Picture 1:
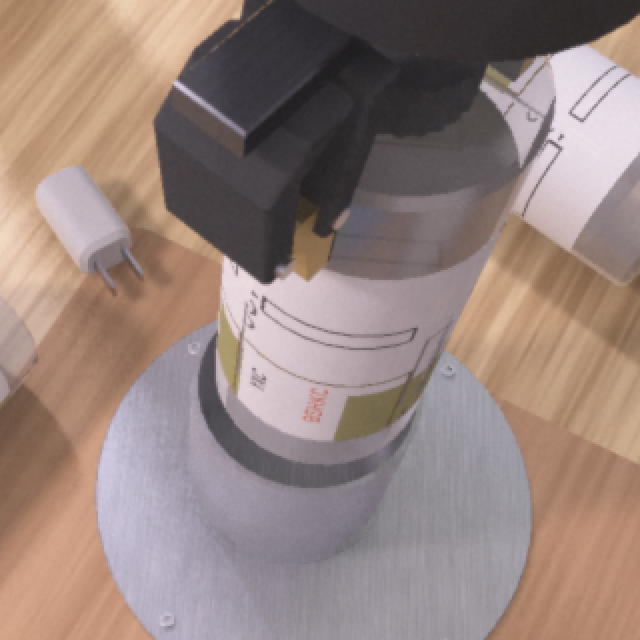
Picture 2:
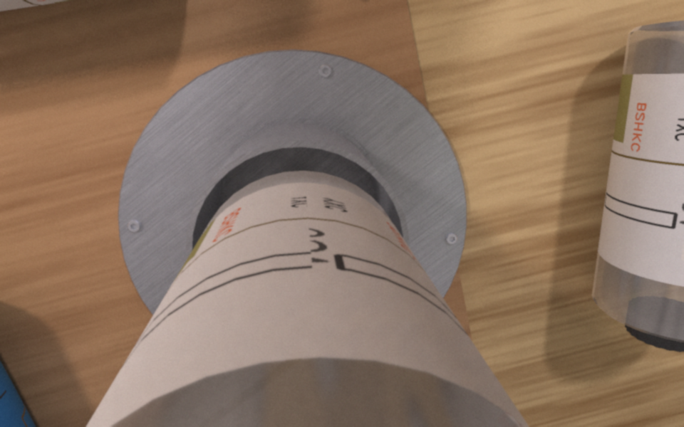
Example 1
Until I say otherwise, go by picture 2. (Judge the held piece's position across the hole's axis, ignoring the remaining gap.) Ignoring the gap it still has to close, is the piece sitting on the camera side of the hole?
No
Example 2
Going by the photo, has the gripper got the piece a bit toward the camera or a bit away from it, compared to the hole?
A bit away from the camera, 2 mm.
